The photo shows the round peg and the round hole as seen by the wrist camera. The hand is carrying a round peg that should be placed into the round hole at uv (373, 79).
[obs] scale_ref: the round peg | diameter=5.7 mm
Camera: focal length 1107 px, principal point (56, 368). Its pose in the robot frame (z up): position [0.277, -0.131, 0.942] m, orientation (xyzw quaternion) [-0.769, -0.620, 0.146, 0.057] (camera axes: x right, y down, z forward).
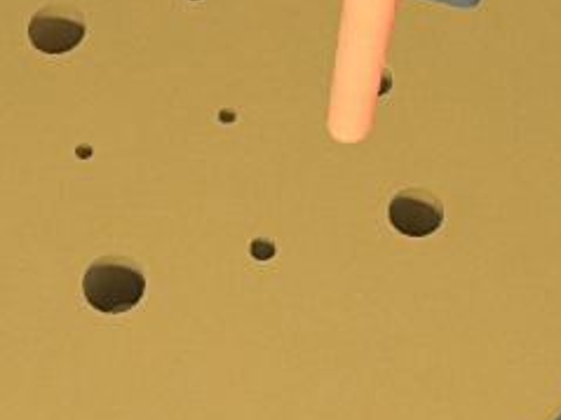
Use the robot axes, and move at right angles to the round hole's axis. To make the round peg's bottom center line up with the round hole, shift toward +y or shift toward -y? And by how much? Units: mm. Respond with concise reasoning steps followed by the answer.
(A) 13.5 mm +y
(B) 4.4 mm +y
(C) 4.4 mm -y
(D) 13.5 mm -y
Move to the right ≈ 2.1 mm, along [0.44, 0.90, 0.00]
Move away from the viewer ≈ 26.4 mm, along [-0.90, 0.44, 0.00]
y: 2.1 × 0.9 + 26.4 × 0.44 = 13.5 mm
So: A
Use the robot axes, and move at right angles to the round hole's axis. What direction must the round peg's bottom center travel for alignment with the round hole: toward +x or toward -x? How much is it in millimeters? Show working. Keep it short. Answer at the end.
Move to the right ≈ 2.1 mm, along [0.44, 0.90, 0.00]
Move away from the viewer ≈ 26.4 mm, along [-0.90, 0.44, 0.00]
x: 2.1 × 0.44 + 26.4 × -0.9 = -22.8 mm
So: 22.8 mm -x
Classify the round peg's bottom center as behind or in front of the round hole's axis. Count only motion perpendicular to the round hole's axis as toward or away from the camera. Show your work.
Bottom at (349, 125), round hole at (373, 79)
Gap along the axis ≈ 32.2 mm
Pushed straight in, it lands at (329, 220)
Its miss has a component of 146.7 px toward the viewer
Scale that way ≈ 5.56 px/mm
Offset = 146.7 / 5.56 = 26.4 mm
So: in front
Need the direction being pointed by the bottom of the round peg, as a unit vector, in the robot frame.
[0.01, 0.01, -1.00]
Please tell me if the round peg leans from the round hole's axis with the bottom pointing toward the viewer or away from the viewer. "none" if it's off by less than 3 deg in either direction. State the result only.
none
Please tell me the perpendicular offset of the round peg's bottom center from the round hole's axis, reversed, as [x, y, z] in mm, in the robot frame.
[-22.8, 13.4, 0.0]
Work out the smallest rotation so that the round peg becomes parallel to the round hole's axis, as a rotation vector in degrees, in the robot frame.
[-1, 1, 0]
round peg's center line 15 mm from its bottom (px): (359, 66)
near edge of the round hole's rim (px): (370, 95)
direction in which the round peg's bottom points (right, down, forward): [0.17, 0.27, 0.95]
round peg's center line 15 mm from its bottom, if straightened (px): (361, 67)
